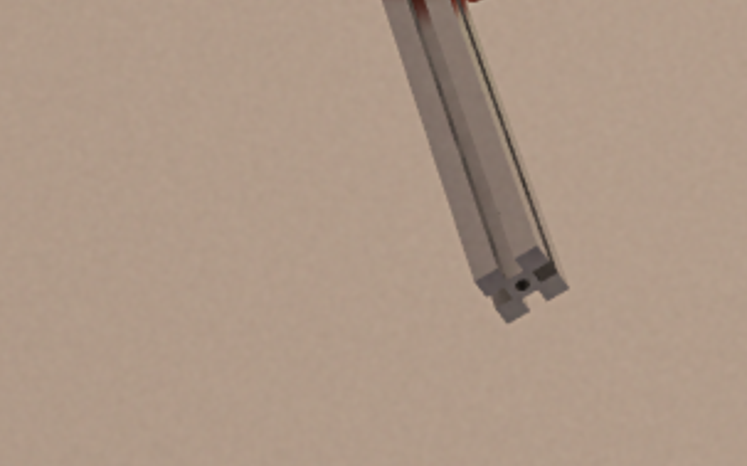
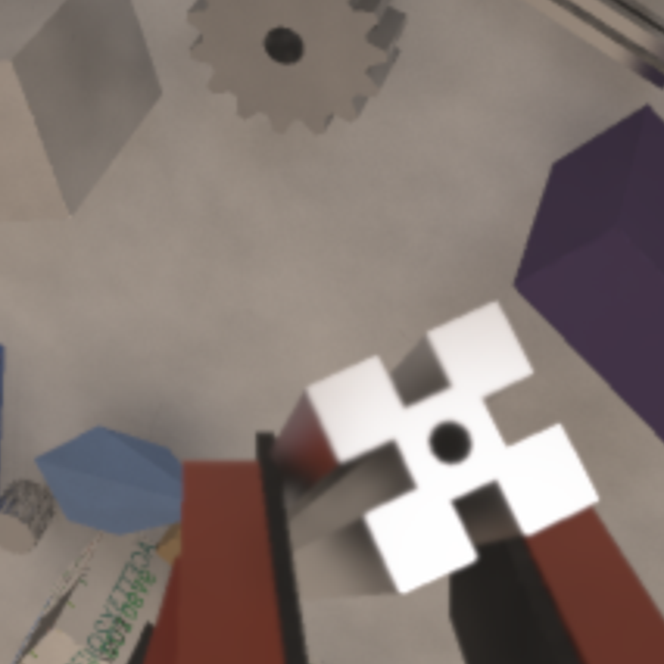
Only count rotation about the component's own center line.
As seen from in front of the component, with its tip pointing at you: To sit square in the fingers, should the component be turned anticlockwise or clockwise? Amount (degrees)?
Anticlockwise, 24 degrees
